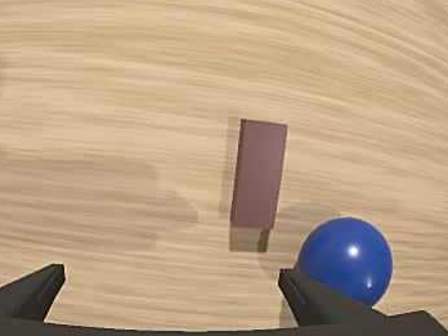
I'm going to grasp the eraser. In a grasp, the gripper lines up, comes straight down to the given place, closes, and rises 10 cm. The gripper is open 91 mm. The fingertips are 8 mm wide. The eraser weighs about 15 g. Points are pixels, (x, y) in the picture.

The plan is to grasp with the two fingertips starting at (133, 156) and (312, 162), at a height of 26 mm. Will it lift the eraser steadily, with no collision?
No.
